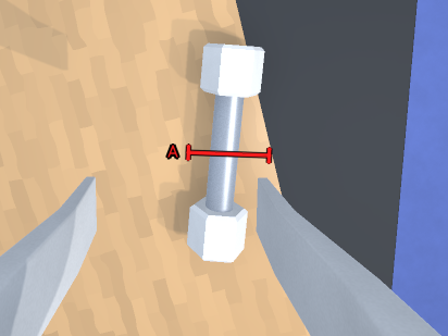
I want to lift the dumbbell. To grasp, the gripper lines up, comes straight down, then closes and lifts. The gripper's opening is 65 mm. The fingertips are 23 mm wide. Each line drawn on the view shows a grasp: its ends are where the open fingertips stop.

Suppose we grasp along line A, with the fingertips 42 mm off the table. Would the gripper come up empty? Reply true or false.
true
